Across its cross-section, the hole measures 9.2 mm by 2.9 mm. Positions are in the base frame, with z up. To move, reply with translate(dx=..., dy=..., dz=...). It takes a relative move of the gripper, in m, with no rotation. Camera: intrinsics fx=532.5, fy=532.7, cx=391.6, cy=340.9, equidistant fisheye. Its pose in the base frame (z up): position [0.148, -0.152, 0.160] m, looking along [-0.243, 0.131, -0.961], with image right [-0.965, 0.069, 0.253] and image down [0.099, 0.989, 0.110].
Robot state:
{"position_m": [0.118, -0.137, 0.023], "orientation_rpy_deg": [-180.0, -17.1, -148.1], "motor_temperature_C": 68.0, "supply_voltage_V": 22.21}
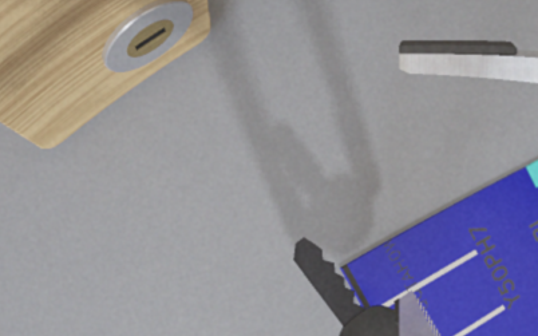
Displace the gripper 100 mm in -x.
translate(dx=-0.100, dy=0.000, dz=0.000)
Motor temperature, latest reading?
68.0 C
